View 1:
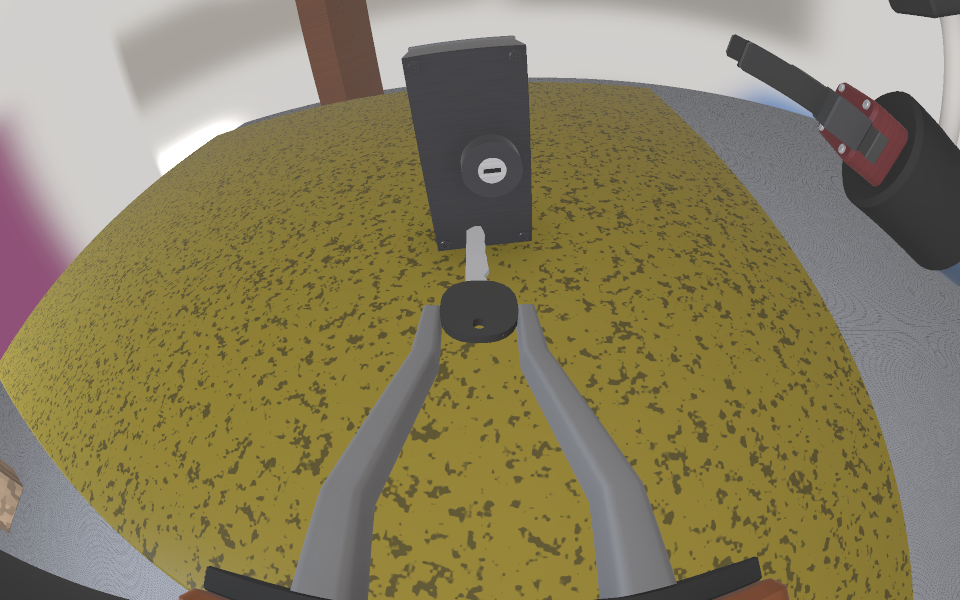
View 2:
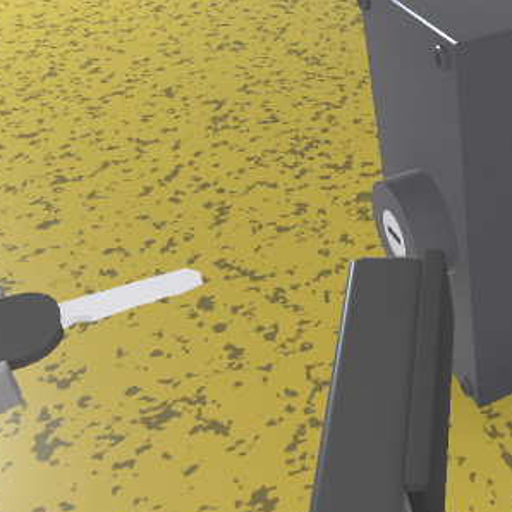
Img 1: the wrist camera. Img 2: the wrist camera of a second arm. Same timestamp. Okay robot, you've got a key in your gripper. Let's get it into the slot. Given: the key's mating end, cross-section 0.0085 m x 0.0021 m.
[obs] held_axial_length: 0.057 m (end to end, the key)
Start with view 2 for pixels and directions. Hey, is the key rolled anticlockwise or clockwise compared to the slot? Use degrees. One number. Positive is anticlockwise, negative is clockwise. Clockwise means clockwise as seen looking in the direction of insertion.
-5
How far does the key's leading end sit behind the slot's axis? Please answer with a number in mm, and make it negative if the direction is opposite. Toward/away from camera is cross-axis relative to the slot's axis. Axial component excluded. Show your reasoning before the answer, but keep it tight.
View 2: tip at [201, 277], slot at [394, 234]
View 1: tip at [477, 228], slot at [492, 170]
Let g be the gap along the axis, d the offset away from view 2's camera, and s the offset downward in view 2
s ≈ -5.7 mm
In view 2 it looks 50.9 mm out along the axis: 0.96 g + 0.28 d = 50.9
In view 1 it looks -10.7 mm across the axis (right is positive): -0.88 d + 0.48 s = -10.7
Solving: g = 50.4 mm, d = 9.0 mm
So: 9.0
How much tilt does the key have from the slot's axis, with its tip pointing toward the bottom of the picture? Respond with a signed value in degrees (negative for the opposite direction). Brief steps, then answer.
Tip at [201, 277]
30 mm back along its center line: [76, 313]
If it were straight, that would be at [77, 318]
The difference has a component of 5.4 px toward the top of the picture
At about 4.06 px/mm, that's 5.4 / 4.06 = 1.3 mm
Its rear end leans asin(1.3 / 30) = 2° that way, so its tip points toward the bottom of the picture
So: 2
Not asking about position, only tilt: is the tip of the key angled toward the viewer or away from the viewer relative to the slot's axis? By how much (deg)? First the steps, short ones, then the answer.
If it were straight, the key would be seen about 86° from end-on
It's seen about 88° from end-on
Its rear end leans 88 - 86 = 2° away from the viewer, so its tip points toward the viewer
So: 2° toward
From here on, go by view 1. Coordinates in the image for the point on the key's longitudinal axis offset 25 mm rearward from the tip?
[478, 268]
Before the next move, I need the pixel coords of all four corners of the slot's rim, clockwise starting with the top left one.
[483, 169], [500, 167], [501, 172], [483, 173]
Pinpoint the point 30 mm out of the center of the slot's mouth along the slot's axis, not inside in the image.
[498, 199]
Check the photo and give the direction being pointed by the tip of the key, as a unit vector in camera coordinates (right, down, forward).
[-0.01, -0.70, 0.72]
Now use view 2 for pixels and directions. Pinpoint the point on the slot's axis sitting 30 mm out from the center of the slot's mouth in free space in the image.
[289, 270]
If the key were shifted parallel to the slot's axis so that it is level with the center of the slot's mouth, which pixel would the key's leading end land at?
[379, 218]
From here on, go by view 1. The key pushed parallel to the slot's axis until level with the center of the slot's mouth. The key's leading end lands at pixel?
[471, 174]
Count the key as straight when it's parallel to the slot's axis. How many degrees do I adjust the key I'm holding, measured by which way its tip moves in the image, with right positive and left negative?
-3°
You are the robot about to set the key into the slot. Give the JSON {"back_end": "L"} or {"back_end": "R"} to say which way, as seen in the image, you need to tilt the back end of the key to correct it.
{"back_end": "R"}
